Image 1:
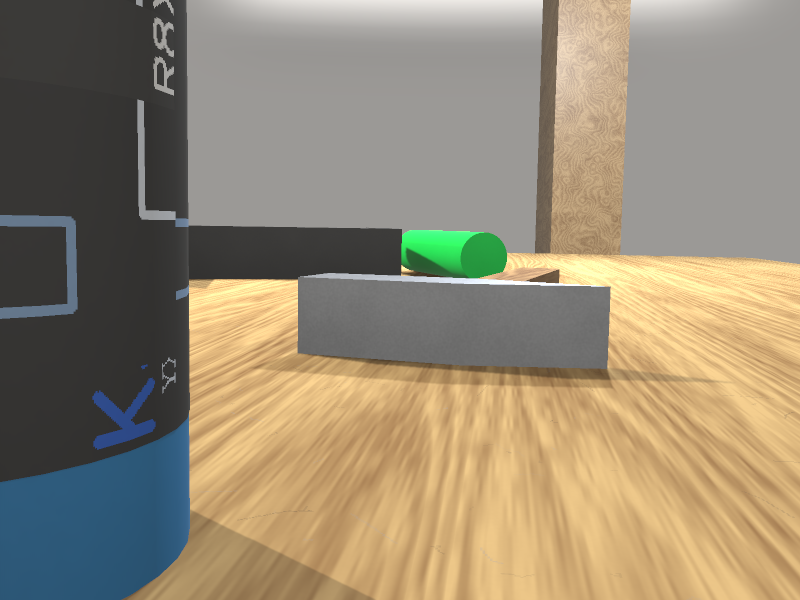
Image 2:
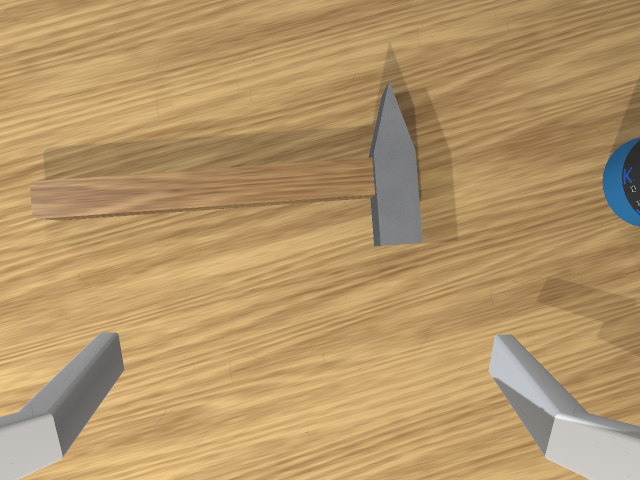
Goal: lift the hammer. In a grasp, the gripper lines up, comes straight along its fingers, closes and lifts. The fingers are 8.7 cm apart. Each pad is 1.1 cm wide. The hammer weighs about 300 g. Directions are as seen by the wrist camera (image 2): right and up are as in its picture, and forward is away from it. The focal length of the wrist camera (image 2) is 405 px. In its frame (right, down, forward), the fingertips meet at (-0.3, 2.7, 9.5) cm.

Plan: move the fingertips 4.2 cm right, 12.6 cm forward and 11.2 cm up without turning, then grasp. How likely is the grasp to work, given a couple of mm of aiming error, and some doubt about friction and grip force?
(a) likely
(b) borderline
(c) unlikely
b

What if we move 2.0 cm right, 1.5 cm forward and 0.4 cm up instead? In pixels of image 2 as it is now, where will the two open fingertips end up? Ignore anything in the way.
(223, 320) and (542, 323)

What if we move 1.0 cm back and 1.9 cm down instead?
(96, 456) and (512, 455)
